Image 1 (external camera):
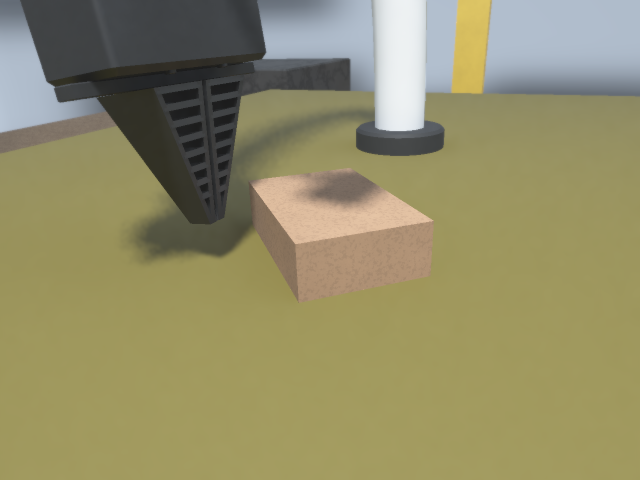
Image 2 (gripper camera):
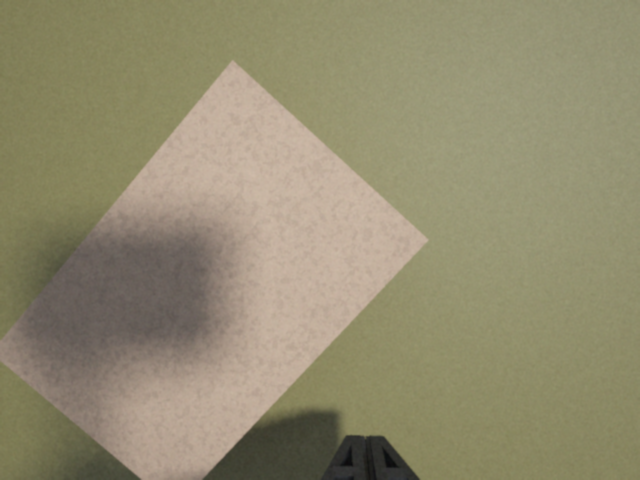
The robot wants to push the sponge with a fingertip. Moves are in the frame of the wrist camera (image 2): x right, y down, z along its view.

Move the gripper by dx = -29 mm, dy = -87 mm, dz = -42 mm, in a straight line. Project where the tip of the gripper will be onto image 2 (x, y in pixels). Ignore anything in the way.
(233, 112)

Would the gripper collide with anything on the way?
No
